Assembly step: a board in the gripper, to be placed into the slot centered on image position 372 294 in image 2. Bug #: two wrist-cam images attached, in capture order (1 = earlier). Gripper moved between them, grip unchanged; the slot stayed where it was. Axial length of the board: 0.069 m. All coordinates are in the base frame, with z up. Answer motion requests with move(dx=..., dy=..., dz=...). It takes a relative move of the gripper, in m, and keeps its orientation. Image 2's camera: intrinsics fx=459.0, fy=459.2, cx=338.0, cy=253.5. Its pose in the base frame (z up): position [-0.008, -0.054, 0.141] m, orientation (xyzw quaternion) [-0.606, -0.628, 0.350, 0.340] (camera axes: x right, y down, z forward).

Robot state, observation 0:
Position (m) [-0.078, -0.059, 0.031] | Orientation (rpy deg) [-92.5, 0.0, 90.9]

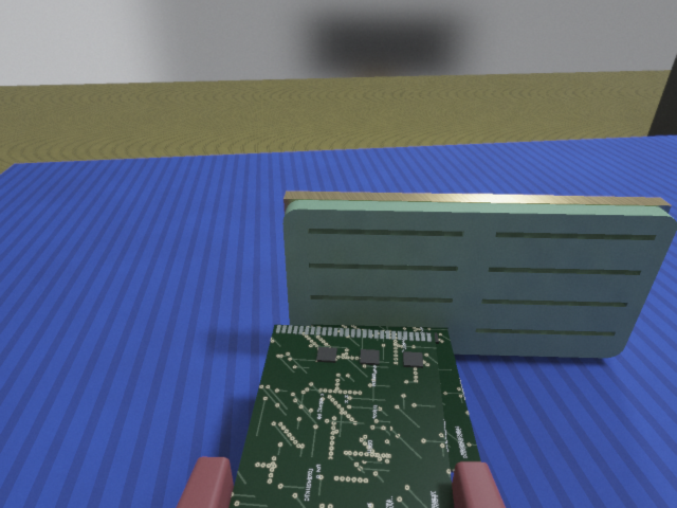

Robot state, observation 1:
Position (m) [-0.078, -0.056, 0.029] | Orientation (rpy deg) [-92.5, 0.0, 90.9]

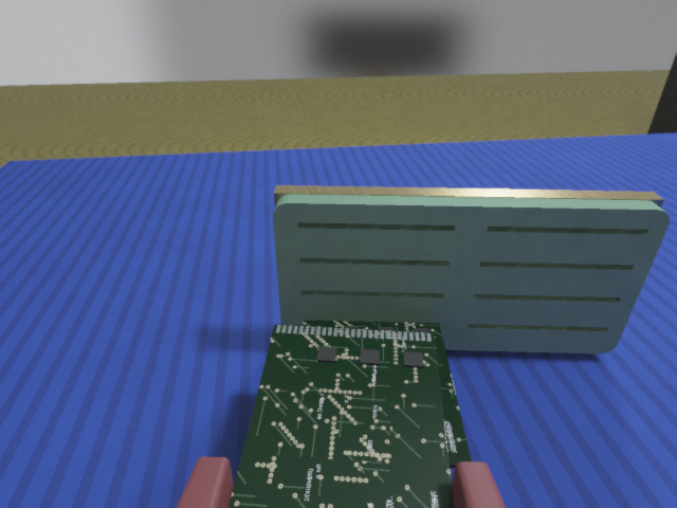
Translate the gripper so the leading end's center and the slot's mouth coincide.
move(dx=-0.023, dy=0.007, dz=-0.001)
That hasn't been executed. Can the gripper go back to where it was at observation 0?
move(dx=0.000, dy=-0.003, dz=0.002)
